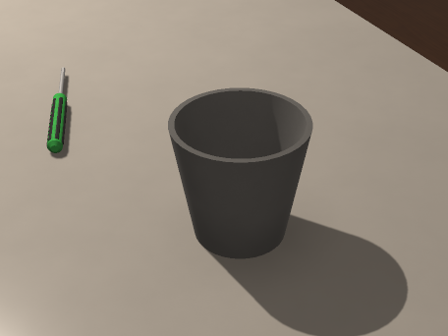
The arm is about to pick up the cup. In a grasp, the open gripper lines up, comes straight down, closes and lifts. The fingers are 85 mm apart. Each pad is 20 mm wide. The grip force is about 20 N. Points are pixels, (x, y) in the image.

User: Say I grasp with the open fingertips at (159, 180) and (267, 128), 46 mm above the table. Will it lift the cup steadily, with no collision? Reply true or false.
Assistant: true
